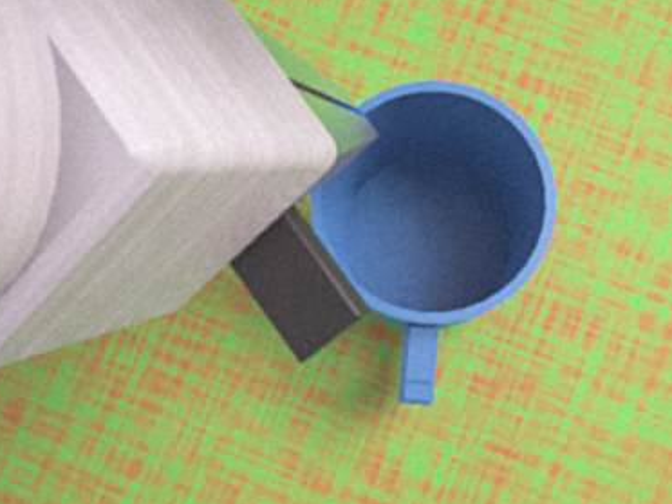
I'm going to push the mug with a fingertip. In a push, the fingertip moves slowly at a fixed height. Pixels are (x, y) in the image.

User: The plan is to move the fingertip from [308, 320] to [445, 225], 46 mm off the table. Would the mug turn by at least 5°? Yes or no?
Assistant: No
